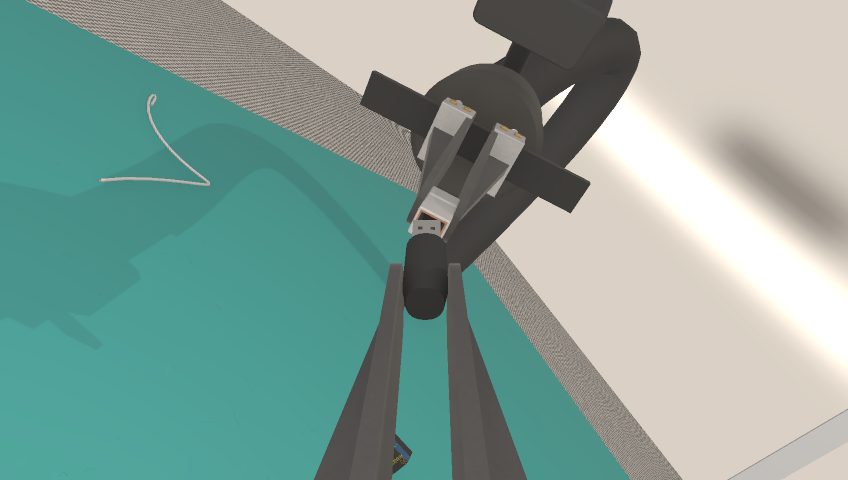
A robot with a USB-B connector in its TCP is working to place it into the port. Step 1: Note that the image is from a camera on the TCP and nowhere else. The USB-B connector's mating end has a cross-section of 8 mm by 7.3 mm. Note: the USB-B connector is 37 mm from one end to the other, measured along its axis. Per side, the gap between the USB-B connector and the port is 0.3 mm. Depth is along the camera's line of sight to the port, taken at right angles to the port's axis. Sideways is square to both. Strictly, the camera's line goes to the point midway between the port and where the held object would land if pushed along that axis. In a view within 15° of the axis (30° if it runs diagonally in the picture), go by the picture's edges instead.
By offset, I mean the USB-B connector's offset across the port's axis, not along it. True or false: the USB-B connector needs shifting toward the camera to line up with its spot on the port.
False
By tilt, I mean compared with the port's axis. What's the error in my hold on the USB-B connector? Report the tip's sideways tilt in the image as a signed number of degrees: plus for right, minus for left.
-11.9°
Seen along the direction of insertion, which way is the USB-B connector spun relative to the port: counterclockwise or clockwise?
It's spun counterclockwise.
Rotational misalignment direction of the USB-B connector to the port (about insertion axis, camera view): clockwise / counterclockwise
counterclockwise
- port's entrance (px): [428, 227]
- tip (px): [426, 230]
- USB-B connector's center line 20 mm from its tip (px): [425, 265]
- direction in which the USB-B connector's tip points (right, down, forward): [0.02, -0.48, 0.88]
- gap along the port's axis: 11.9 mm
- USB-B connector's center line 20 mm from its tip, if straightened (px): [410, 260]
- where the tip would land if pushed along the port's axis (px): [434, 216]
